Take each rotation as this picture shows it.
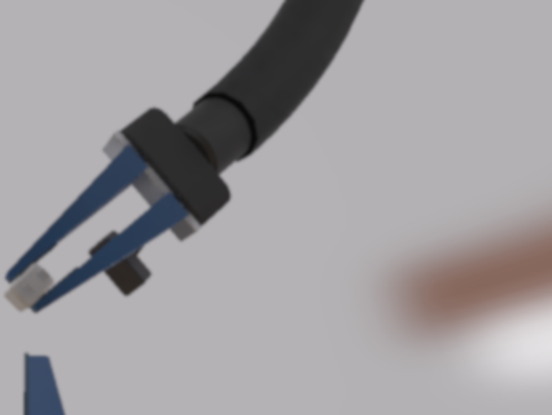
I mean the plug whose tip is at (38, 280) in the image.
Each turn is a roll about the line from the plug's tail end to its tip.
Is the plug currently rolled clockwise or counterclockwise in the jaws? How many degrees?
Counterclockwise, 5.2°
